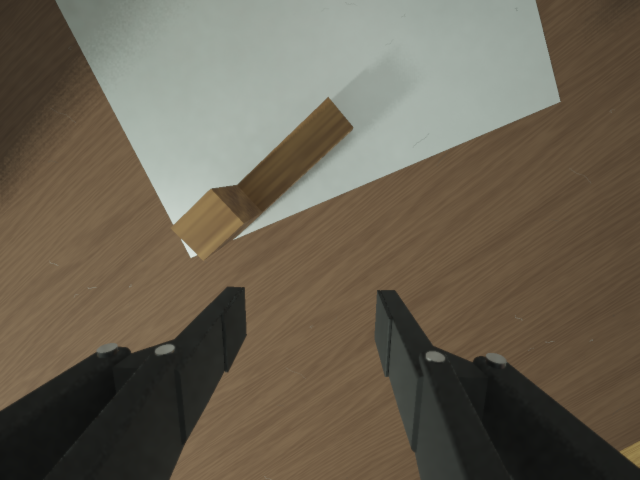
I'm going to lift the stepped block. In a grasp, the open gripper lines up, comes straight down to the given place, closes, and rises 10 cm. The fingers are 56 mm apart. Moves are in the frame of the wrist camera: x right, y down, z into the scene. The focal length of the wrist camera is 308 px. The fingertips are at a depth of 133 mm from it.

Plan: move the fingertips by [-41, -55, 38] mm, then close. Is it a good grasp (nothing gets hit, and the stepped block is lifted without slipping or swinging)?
No
